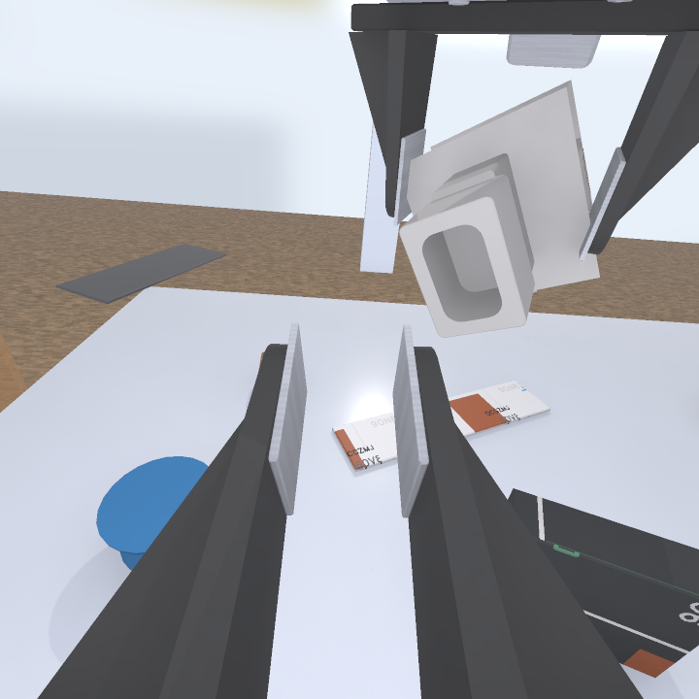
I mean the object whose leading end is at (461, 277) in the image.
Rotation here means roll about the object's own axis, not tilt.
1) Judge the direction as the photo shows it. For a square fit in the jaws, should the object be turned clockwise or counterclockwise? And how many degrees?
clockwise, 29°
